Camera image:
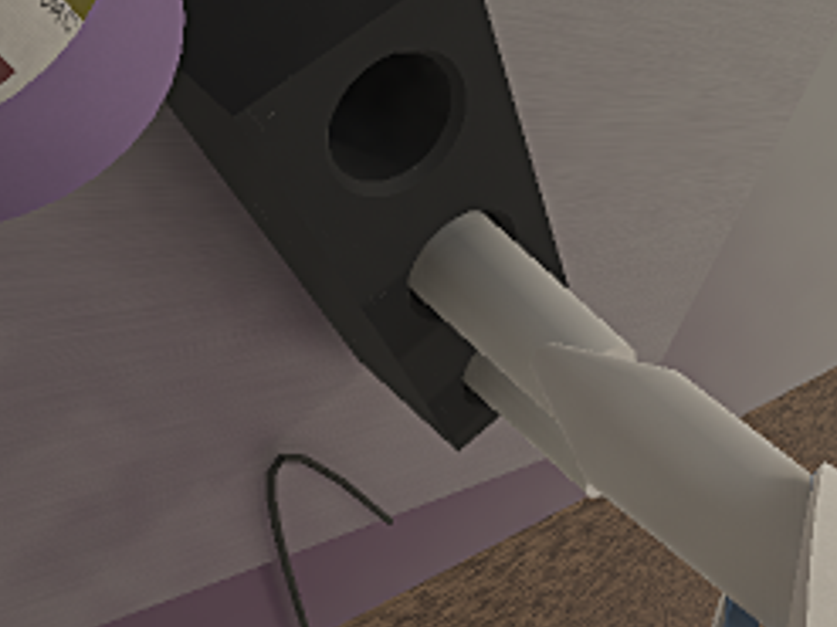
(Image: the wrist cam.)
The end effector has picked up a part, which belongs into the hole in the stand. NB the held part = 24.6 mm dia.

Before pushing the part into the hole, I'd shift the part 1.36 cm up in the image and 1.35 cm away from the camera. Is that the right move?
Not yet. Swing the part's back end 4° down in the image and 7° away from the camera, pivoting on its tip. Then make that move, and slide it straight in.
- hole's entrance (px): (399, 126)
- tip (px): (544, 357)
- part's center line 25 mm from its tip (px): (649, 440)
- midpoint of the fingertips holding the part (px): (785, 537)
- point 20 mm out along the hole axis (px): (475, 193)
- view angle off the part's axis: 57°
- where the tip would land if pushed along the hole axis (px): (309, 144)
